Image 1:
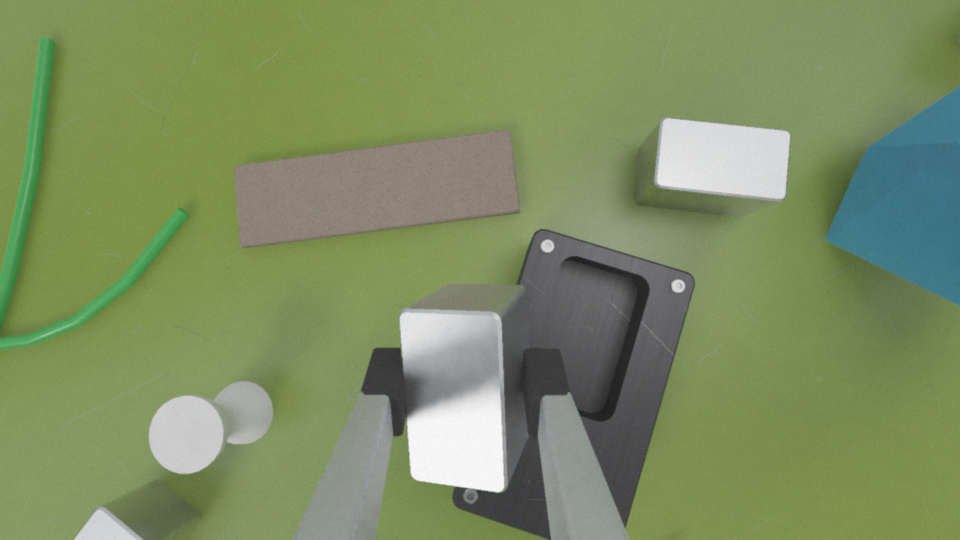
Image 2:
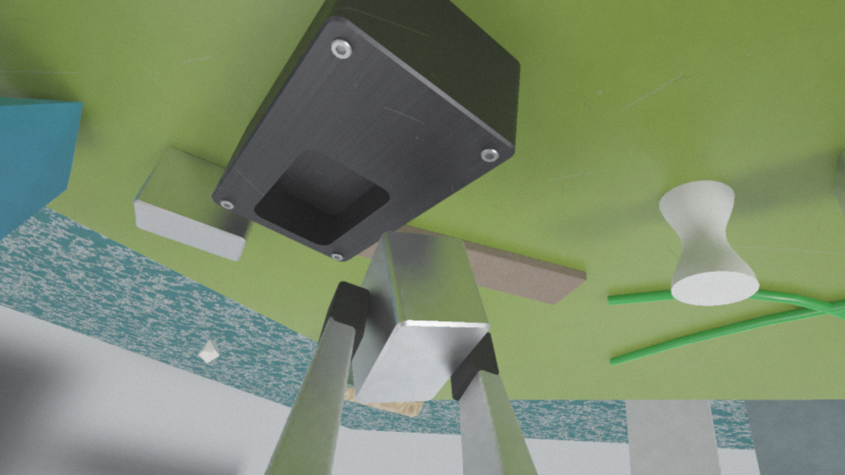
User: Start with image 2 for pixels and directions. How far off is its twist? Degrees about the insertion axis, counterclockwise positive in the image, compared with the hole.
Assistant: +17.4
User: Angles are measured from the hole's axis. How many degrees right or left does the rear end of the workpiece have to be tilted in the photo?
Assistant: 16.3° left.
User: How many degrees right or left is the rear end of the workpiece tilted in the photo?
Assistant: 16.3° right.
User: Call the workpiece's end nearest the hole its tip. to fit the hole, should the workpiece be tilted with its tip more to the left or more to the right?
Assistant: right
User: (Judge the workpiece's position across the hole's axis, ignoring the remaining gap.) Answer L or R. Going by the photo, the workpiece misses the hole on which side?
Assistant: R
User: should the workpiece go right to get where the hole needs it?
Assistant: no
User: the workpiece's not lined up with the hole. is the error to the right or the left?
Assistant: to the right
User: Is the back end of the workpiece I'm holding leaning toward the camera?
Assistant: Yes.
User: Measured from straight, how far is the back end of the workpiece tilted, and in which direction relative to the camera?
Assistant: 14.1°, toward the camera
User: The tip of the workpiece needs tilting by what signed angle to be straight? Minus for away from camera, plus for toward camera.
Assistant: +14.1°
